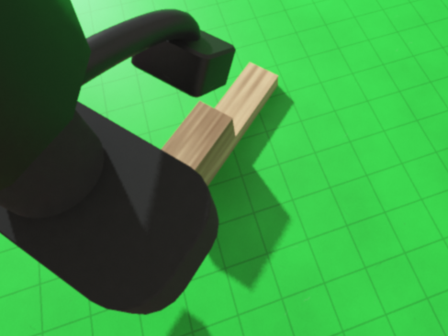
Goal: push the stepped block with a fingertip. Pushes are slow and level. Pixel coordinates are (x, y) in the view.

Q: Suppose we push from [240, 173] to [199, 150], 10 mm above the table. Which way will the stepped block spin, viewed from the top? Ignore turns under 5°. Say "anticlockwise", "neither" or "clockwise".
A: clockwise
